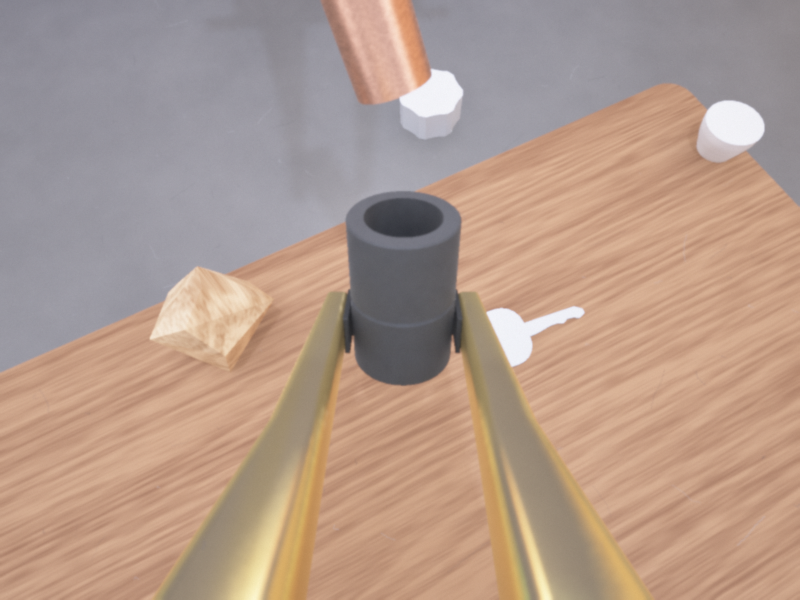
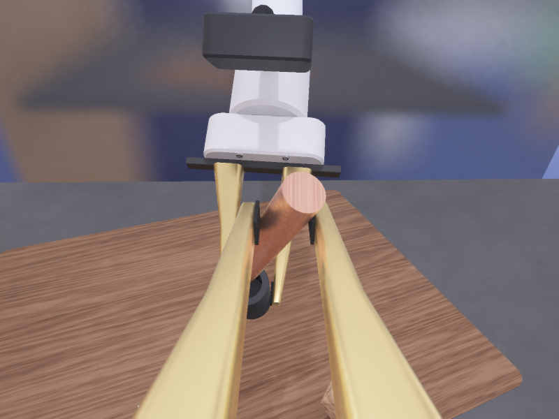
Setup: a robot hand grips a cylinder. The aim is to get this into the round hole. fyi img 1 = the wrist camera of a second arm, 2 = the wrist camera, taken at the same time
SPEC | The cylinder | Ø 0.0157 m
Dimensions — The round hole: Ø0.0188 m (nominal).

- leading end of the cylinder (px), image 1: x=394, y=86
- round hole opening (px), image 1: x=403, y=216
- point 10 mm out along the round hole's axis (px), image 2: x=244, y=278
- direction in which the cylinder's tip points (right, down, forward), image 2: [-0.30, 0.42, 0.86]
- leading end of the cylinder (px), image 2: x=245, y=268

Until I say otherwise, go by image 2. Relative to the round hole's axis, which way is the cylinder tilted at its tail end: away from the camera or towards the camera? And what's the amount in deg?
towards, 7 degrees
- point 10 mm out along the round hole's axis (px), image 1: x=403, y=176

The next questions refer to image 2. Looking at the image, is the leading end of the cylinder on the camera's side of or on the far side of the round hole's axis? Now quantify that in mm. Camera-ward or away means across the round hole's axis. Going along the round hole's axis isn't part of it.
camera's side, 0.8 mm

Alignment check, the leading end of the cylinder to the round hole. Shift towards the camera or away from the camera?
away

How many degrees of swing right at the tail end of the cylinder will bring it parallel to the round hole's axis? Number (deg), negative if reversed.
-17
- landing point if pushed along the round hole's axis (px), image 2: x=249, y=283
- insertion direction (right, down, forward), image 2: [0.02, 0.45, 0.89]

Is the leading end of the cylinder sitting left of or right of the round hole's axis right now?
right

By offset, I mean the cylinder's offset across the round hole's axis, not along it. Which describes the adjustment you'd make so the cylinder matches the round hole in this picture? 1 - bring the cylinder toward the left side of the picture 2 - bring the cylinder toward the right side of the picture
1
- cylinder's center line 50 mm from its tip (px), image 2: x=271, y=233
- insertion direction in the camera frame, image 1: [0.00, 0.79, 0.62]
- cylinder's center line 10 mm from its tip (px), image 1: x=377, y=34
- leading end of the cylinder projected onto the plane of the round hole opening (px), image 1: x=394, y=216
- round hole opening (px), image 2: x=246, y=283

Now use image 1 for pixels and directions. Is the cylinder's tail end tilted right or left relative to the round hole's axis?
left

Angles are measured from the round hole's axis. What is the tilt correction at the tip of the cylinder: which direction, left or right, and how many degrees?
Left, 18°
